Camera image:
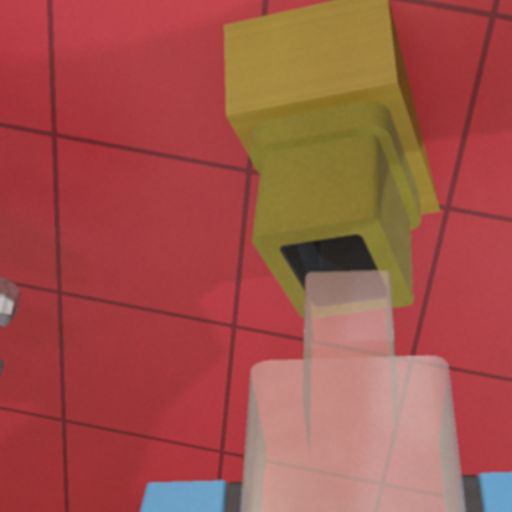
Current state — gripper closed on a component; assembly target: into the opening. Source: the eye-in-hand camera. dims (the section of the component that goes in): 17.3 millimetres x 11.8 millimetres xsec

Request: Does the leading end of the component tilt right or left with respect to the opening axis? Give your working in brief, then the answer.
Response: Leading end at (348, 304)
20 mm back along its center line: (351, 435)
If it were straight, that would be at (345, 439)
The difference has a component of 5.8 px right
At about 7.7 px/mm, that's 5.8 / 7.7 = 0.8 mm
Its tail end leans asin(0.8 / 20) = 2° that way, so its leading end points left
So: left
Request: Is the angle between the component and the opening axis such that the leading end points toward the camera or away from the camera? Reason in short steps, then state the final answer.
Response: If it were straight, the component would be seen about 59° from end-on
It's seen about 56° from end-on
Its tail end leans 59 - 56 = 3° toward the camera, so its leading end points away from the camera
So: away
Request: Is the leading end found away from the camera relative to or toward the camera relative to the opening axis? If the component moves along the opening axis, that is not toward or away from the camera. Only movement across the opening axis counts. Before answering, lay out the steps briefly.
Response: Leading end at (348, 304), opening at (336, 272)
Gap along the axis ≈ 9.6 mm
Pushed straight in, it lands at (350, 250)
Its miss has a component of 22.7 px toward the camera
Scale that way ≈ 3.54 px/mm
Offset = 22.7 / 3.54 = 6.4 mm
So: toward
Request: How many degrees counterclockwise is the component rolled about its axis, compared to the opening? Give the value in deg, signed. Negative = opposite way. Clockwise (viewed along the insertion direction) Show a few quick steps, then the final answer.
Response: Across its leading end, its midline runs from (310, 305) to (386, 303)
Matched to the opening, that would run from (312, 311) to (385, 297)
So it's rolled about 15° clockwise
So: -15
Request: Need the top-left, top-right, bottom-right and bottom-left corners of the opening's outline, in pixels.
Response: (280, 247), (359, 234), (388, 296), (316, 306)
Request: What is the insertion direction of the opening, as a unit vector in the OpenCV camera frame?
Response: [0.01, -0.73, 0.68]
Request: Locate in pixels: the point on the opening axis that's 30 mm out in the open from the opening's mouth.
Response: (329, 460)
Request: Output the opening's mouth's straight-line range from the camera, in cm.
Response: 12.8 cm
